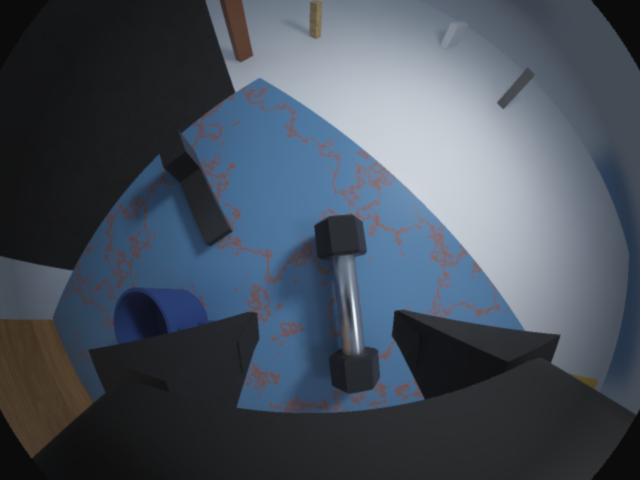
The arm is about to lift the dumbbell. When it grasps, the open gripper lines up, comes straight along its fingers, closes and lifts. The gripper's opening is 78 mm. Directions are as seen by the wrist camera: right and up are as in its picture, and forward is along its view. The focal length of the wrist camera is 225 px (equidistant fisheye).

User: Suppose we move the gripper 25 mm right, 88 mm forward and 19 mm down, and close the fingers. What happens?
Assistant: It slips out of the fingers as they lift.
